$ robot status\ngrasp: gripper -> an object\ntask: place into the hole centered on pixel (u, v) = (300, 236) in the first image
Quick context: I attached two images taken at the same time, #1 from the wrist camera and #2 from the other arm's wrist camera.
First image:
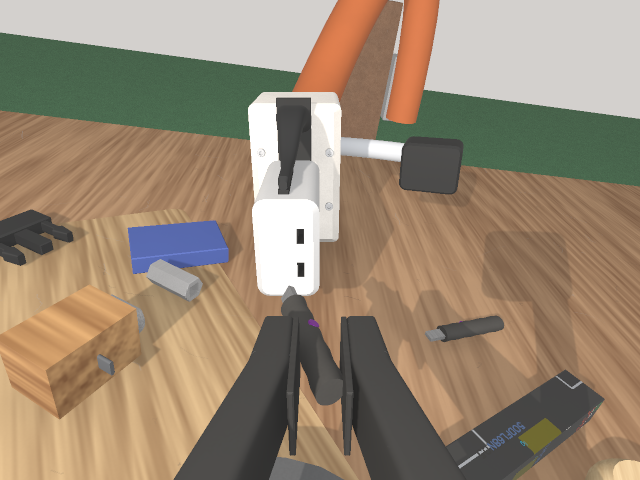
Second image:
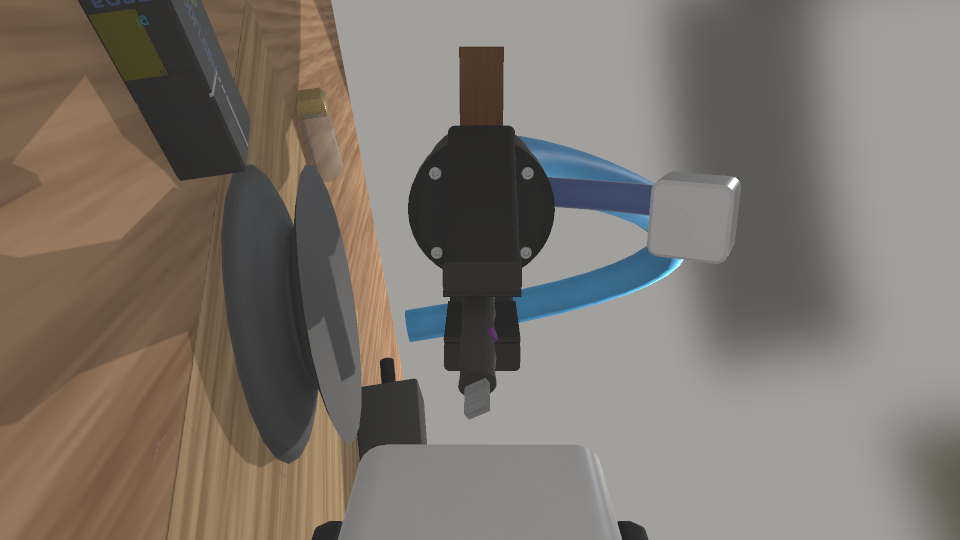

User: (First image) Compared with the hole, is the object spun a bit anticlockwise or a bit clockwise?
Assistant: clockwise
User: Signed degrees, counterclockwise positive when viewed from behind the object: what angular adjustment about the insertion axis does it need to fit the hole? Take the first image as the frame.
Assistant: +31
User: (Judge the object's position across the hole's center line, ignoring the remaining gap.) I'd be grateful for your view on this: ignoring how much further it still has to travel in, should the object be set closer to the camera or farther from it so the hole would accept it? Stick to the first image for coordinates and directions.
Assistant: closer
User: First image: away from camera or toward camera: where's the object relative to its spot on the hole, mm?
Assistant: away from camera, 8.6 mm
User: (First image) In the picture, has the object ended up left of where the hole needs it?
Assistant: Yes
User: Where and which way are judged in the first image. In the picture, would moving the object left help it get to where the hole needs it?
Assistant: No
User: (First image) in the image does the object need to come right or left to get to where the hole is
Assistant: right
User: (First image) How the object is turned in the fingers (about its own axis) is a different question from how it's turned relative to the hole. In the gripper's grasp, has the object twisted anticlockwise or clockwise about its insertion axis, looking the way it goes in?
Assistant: Clockwise
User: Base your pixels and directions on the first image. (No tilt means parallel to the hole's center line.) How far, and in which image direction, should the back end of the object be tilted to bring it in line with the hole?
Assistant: 17° to the left
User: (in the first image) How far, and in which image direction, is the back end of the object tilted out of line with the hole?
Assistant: 17° to the right
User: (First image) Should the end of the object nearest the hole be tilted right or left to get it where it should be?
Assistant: right
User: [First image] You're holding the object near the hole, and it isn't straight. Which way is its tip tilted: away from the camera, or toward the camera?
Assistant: away
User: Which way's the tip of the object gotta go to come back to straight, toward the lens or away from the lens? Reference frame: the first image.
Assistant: Toward
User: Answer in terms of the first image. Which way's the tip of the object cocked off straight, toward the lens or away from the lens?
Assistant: Away
